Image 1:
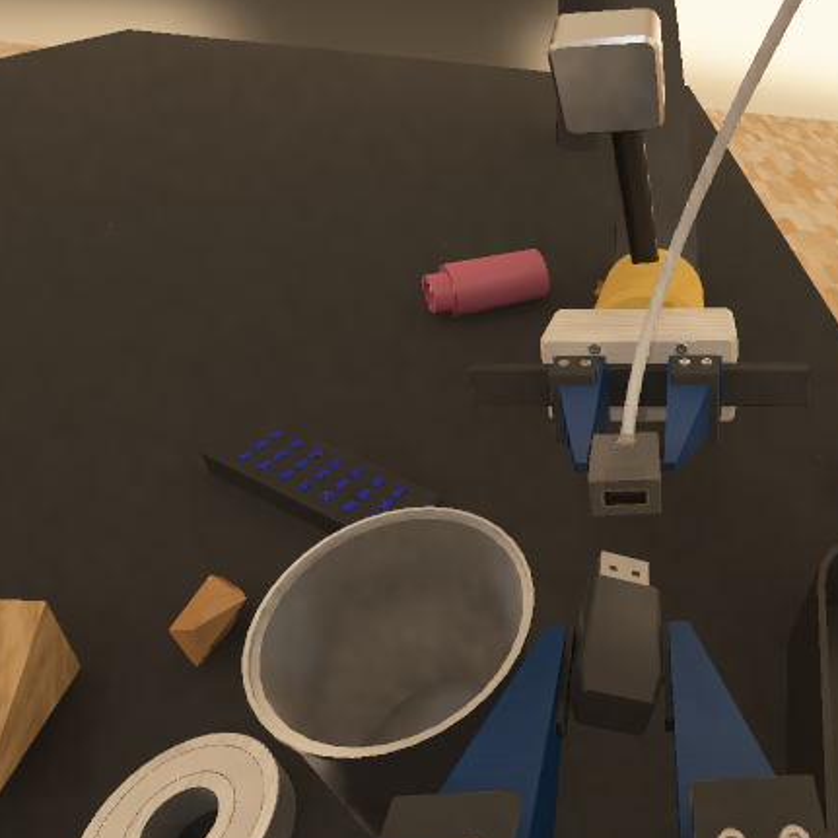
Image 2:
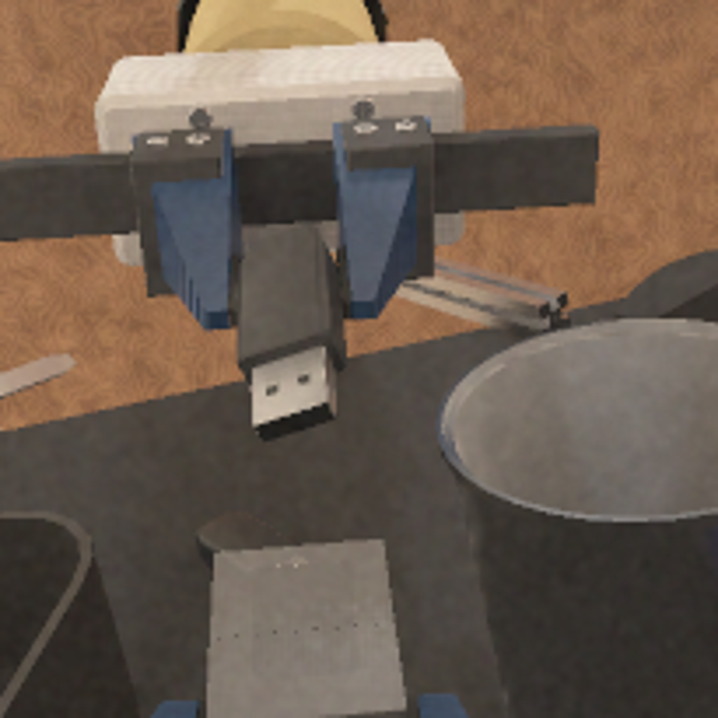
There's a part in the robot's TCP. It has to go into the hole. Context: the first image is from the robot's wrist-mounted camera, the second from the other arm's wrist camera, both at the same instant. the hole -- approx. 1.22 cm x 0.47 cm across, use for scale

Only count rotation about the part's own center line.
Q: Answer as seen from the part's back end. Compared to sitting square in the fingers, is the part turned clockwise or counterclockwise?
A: Clockwise

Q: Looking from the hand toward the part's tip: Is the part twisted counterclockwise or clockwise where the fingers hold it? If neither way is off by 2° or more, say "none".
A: Clockwise

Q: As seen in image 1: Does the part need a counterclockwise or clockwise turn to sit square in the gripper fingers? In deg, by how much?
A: Counterclockwise, 19°

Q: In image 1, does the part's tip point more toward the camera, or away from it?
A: Away

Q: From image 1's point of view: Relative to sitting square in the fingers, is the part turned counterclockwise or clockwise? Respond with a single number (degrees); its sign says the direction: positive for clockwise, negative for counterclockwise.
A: 19
